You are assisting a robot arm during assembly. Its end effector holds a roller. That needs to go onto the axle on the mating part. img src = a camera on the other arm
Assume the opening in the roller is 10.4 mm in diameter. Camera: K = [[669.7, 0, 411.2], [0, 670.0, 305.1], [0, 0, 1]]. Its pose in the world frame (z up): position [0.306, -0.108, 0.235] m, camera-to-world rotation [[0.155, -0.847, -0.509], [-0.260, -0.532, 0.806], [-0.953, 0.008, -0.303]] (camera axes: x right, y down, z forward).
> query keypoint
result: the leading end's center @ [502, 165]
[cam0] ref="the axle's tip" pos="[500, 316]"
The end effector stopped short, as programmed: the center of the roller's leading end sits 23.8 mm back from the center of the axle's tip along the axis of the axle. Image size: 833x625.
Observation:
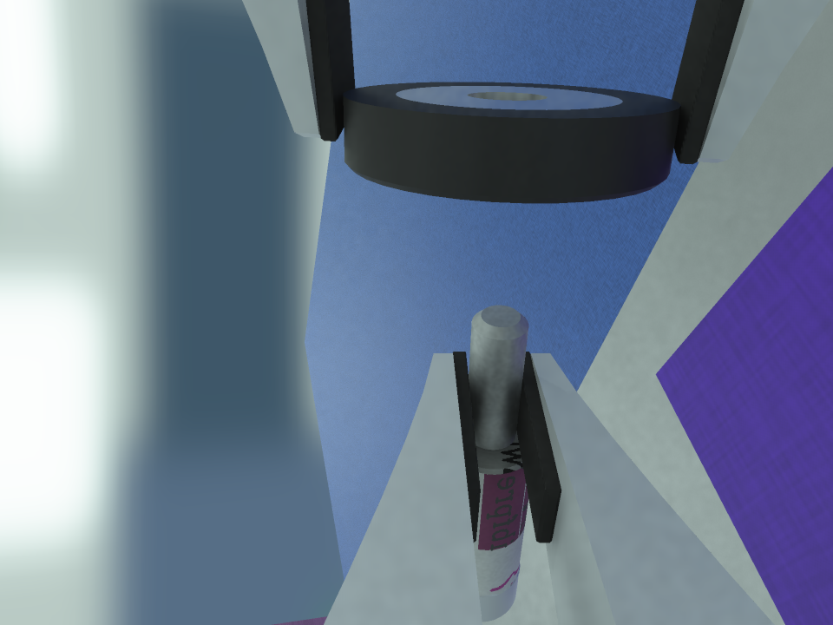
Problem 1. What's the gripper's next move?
Tilt the roller's tail end 10.4 degrees closer to the camera, pivoting on its leading end. Shift the roller 1.6 mm right and 1.3 mm closer to the camera. Then guide it straight on.
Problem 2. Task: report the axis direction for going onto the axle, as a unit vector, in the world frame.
[-0.99, 0.00, -0.16]
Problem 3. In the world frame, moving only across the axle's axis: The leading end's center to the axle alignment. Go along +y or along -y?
-y
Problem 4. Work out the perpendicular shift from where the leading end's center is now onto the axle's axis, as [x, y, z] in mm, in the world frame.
[0.2, -1.8, -0.9]
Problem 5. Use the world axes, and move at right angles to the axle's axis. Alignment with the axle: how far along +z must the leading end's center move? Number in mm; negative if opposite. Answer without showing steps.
-0.9
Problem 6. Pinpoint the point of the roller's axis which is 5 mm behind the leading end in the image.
[504, 127]
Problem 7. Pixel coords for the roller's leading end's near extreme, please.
[497, 204]
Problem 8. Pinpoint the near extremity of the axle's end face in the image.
[500, 327]
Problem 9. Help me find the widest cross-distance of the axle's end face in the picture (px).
40 px
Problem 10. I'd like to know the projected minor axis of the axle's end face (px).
22 px
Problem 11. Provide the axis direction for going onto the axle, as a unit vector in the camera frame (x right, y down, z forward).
[0.00, 0.83, 0.55]
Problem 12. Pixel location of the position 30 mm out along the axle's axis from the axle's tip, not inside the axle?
[517, 123]
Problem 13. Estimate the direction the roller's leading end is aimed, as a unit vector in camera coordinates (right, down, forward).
[-0.02, 0.92, 0.39]
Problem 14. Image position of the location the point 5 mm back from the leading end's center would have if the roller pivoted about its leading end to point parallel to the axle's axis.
[505, 129]
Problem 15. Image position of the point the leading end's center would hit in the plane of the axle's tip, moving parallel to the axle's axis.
[490, 310]
